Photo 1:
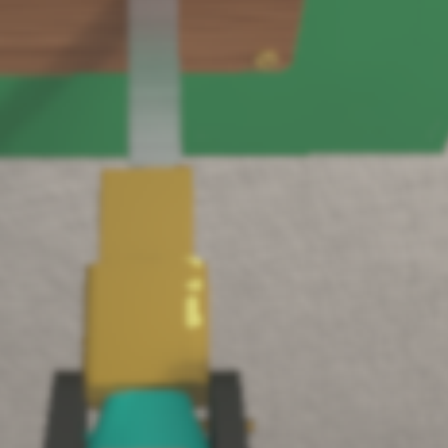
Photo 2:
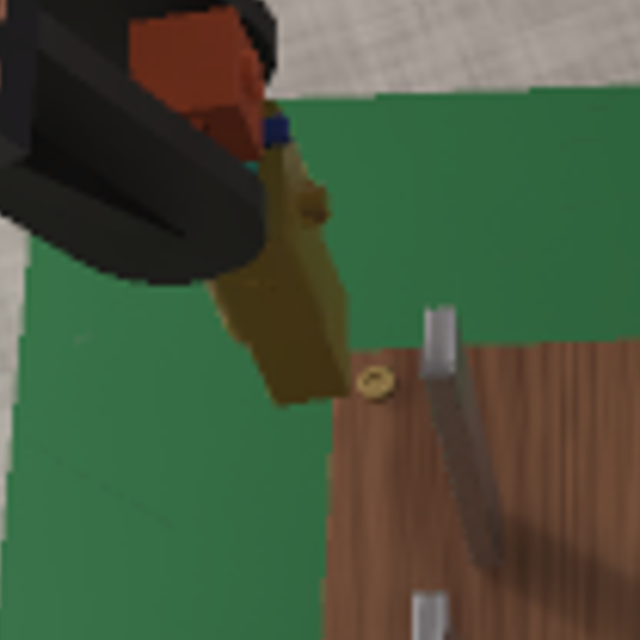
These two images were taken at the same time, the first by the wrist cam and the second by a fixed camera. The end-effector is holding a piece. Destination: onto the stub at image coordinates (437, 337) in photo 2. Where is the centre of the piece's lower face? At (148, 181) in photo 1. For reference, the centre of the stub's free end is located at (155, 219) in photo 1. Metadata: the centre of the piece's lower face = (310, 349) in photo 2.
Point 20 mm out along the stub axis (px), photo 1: (157, 331)
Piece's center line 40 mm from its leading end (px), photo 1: (147, 422)
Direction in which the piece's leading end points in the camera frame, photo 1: [0.00, -0.93, 0.37]
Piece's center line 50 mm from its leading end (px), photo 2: (200, 100)
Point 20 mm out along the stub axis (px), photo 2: (413, 240)
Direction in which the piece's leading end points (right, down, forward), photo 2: [0.10, 0.47, 0.87]
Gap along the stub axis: 0.5 mm
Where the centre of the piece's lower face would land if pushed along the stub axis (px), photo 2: (311, 351)
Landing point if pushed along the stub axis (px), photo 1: (148, 178)
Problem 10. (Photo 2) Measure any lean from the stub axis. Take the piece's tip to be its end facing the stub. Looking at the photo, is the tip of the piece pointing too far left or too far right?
It's pointing too far right.
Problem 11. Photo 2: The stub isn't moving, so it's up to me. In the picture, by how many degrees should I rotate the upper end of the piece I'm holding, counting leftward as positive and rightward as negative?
-4°
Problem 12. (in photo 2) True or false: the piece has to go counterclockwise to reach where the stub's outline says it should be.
False.
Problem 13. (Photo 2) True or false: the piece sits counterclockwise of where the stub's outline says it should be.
True.
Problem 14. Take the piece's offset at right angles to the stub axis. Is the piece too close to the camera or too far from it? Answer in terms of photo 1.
Too close
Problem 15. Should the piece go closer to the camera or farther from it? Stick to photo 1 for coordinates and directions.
Farther
